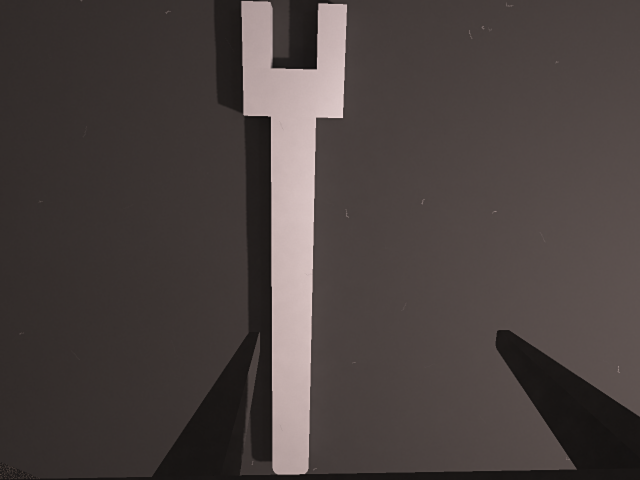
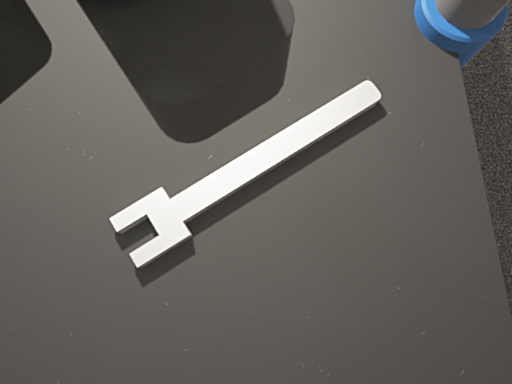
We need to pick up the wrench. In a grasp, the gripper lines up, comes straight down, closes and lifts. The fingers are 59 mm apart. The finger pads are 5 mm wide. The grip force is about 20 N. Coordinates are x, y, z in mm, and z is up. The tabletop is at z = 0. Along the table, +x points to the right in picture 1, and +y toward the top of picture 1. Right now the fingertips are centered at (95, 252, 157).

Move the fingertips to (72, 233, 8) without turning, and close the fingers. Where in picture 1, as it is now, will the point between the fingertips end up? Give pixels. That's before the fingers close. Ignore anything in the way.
(297, 243)

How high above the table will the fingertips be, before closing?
8 mm

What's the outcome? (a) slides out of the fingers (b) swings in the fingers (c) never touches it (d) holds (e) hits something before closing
d

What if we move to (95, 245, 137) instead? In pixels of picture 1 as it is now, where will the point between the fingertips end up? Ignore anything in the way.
(367, 325)

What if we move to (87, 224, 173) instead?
(351, 478)

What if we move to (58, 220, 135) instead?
(246, 396)

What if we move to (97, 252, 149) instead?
(379, 323)
